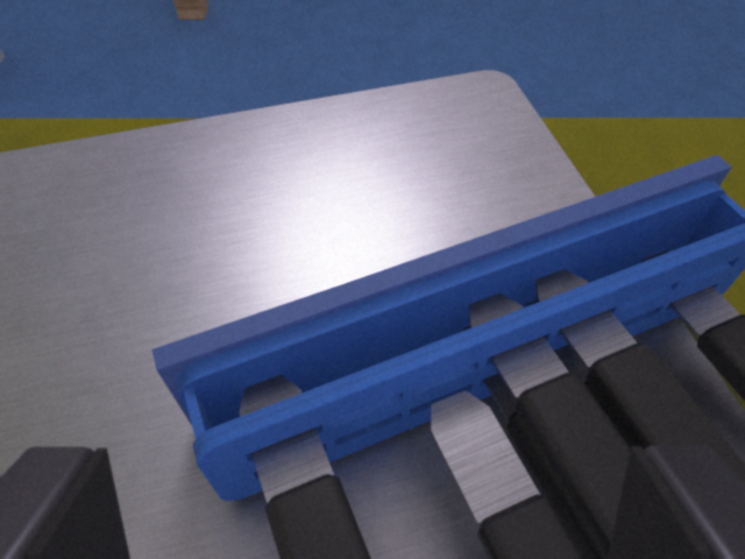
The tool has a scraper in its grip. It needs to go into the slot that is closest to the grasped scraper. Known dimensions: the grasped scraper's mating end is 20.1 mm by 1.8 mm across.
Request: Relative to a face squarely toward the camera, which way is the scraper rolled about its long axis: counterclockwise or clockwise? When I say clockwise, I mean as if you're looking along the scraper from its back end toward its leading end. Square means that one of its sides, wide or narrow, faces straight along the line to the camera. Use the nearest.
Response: clockwise
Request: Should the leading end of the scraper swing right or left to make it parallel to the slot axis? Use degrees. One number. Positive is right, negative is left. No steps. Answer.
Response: 0
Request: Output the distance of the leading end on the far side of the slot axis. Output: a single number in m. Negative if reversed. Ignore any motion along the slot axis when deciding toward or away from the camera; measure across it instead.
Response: +0.001
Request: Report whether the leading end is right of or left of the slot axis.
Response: left
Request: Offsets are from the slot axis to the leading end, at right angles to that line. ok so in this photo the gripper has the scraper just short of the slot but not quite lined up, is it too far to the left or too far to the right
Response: too far to the left
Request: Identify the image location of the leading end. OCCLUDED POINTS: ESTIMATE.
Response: (448, 398)
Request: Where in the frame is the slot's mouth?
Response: (445, 378)
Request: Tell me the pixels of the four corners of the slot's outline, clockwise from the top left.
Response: (412, 388), (479, 361), (477, 369), (411, 396)
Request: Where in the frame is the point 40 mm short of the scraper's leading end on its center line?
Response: (514, 519)
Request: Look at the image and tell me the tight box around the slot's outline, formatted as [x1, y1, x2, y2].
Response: [411, 361, 479, 396]
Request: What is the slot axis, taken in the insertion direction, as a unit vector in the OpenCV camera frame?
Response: [-0.39, -0.73, 0.55]
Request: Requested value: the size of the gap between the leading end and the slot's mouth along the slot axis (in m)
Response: 0.006 m
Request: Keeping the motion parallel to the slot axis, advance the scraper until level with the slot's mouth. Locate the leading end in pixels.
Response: (440, 383)
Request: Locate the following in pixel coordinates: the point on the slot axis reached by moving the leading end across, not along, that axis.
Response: (453, 393)
